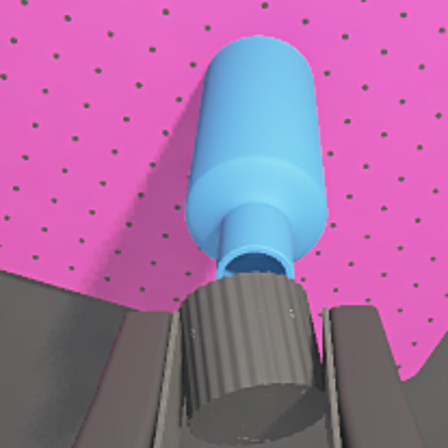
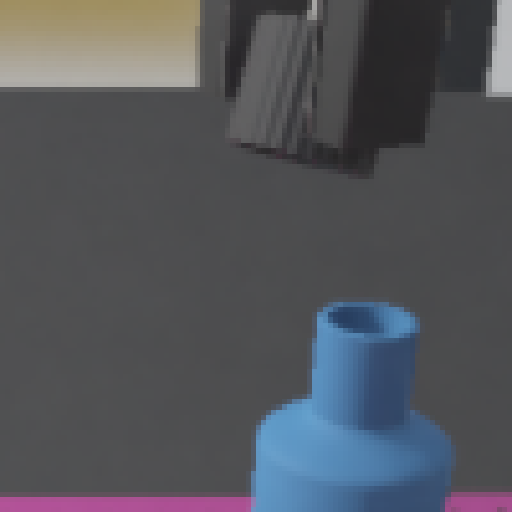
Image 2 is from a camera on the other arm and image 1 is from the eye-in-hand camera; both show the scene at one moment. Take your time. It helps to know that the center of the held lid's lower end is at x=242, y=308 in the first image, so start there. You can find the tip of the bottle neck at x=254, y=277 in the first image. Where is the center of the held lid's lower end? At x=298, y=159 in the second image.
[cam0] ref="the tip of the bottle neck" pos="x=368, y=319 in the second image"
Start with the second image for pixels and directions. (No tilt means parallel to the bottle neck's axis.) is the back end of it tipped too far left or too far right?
right
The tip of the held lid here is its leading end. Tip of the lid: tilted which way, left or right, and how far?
9° to the left
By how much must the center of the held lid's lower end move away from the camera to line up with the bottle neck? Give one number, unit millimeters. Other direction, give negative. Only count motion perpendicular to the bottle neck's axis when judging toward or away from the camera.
10
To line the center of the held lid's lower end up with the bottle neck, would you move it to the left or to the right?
Right
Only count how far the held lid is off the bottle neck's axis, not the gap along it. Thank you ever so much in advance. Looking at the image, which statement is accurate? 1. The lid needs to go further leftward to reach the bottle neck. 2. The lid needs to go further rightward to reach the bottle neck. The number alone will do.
2
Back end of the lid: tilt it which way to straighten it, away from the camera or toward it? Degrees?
Toward the camera, 18°
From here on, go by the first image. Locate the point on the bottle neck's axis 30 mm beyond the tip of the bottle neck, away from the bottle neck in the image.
x=252, y=397
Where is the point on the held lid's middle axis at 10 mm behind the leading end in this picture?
x=252, y=366
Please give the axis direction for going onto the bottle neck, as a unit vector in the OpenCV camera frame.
[-0.02, -0.52, 0.85]
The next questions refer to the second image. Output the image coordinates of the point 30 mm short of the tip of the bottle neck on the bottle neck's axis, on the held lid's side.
x=388, y=125
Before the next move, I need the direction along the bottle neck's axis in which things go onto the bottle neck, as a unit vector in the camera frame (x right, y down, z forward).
[-0.08, 0.91, 0.40]
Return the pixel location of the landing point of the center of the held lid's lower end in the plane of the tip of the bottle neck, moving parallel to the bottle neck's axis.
x=283, y=336
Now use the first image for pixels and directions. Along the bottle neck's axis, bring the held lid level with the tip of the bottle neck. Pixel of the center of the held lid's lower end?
x=246, y=211
